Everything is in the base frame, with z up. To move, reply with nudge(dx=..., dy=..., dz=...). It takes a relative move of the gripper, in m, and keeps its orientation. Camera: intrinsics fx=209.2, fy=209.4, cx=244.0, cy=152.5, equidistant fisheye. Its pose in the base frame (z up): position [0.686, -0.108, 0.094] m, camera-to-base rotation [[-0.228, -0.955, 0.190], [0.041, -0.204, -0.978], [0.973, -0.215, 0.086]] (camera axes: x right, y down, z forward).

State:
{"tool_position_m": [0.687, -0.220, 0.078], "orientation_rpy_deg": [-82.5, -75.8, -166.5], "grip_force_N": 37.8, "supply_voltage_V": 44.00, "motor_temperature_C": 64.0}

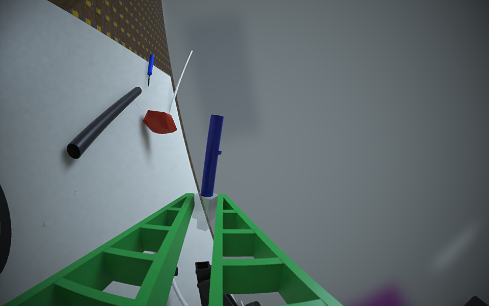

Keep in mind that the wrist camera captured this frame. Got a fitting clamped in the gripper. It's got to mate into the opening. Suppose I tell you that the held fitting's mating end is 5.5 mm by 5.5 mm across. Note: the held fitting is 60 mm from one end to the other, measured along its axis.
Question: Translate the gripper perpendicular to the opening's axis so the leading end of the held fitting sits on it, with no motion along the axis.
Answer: nudge(dx=0.000, dy=0.001, dz=-0.002)
